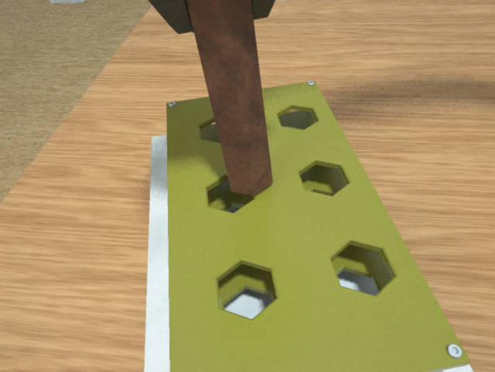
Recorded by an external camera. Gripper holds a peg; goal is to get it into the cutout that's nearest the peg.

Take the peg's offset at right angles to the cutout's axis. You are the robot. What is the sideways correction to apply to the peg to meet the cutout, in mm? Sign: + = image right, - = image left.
-15 mm
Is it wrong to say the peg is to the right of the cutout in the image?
No
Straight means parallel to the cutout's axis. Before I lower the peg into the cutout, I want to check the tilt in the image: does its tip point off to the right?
Yes
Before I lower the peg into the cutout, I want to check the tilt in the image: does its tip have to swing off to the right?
No
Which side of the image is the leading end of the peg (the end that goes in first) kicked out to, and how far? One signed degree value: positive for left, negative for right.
-4°
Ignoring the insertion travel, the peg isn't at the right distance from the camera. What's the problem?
It's too far from the camera.
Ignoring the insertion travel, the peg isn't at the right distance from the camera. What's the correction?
Bring it closer to the camera.
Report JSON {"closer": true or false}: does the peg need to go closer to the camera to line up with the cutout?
{"closer": true}
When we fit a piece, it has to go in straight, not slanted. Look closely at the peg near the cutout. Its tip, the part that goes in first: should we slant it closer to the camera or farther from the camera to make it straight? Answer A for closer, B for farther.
B
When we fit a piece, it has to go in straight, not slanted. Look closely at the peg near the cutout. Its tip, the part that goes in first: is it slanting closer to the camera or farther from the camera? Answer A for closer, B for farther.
A
